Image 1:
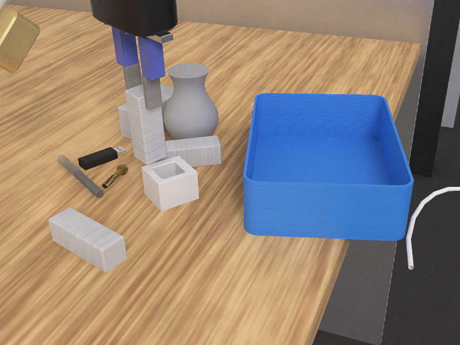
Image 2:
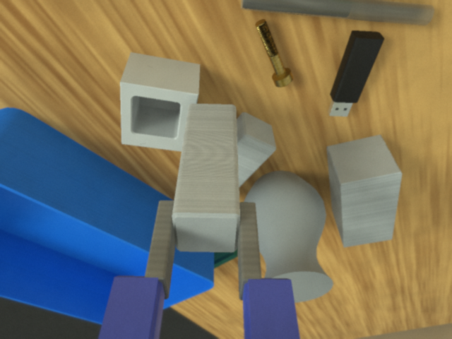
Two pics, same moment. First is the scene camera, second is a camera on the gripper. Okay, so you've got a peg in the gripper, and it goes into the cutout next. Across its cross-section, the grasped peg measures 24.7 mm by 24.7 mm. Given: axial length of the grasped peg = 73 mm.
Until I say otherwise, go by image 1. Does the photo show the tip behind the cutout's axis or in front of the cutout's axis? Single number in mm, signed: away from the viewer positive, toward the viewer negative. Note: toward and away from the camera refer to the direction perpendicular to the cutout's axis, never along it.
26
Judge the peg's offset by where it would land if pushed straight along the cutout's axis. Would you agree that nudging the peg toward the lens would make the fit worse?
No
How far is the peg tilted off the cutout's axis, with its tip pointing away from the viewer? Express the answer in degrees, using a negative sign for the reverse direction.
3
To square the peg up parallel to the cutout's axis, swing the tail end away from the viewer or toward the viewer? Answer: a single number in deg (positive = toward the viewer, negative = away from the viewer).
-3
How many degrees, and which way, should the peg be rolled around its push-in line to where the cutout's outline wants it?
10° clockwise.
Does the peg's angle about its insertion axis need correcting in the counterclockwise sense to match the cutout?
No.
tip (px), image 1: (150, 156)
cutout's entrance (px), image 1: (168, 169)
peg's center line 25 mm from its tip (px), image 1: (147, 134)
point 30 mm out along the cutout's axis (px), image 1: (166, 142)
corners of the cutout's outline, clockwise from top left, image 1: (151, 168), (174, 161), (185, 171), (162, 179)
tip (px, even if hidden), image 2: (212, 122)
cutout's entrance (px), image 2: (155, 119)
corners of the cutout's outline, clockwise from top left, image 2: (132, 96), (181, 103), (176, 139), (131, 133)
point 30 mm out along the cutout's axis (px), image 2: (148, 157)
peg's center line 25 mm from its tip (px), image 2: (210, 152)
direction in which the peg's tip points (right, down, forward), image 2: [0.00, -0.69, 0.72]
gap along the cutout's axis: 2 mm
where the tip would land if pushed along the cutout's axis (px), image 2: (212, 119)
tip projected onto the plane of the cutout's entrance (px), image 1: (150, 158)
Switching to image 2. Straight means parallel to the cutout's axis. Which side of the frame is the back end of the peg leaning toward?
Left
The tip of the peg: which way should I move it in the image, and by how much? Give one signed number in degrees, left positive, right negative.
2°
